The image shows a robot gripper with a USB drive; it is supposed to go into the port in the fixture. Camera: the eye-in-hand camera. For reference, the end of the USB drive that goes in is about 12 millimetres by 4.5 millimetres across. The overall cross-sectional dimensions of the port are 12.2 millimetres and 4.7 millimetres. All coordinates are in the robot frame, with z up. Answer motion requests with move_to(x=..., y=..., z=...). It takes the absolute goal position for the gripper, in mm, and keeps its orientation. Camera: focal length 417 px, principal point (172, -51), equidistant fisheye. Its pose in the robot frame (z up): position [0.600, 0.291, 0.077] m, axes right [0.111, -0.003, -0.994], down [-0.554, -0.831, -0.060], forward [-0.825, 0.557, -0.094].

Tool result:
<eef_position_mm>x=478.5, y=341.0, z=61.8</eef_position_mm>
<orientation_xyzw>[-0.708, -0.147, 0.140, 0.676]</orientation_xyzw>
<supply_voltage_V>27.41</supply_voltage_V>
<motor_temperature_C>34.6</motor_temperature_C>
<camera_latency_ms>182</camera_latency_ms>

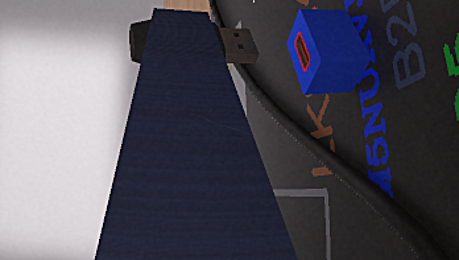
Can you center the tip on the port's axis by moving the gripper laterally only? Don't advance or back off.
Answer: move_to(x=476.9, y=339.5, z=61.8)

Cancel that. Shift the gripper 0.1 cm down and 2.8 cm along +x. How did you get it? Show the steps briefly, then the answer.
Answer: Now at x=478.5, y=341.0, z=61.8
Move by x=28.0, y=0.0, z=-1.0
x: 478.5 + 28.0 = 506.5
y: 341.0 + 0.0 = 341.0
z: 61.8 - 1.0 = 60.8
So: move_to(x=506.5, y=341.0, z=60.8)
